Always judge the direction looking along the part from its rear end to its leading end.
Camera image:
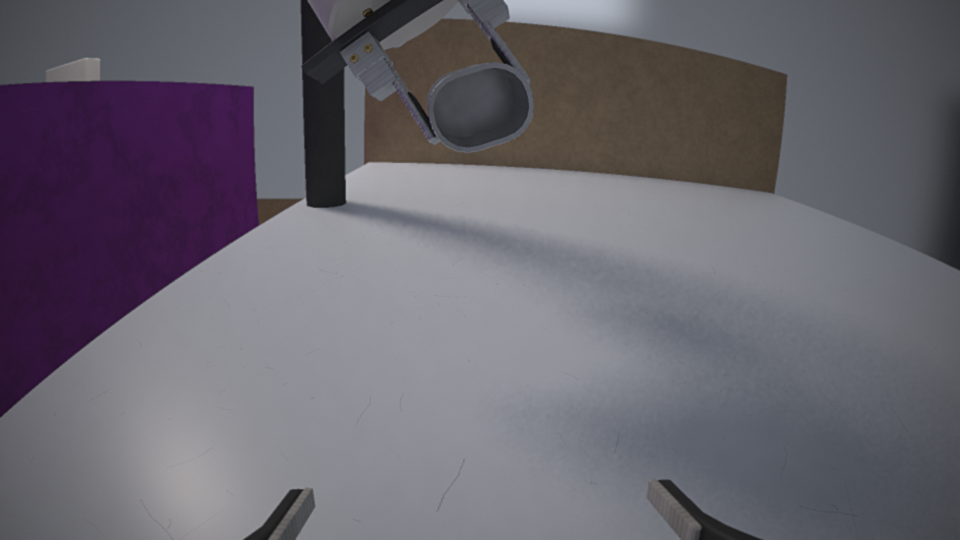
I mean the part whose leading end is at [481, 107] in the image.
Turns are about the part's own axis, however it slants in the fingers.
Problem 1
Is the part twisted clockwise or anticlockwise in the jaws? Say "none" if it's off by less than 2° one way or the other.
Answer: anticlockwise
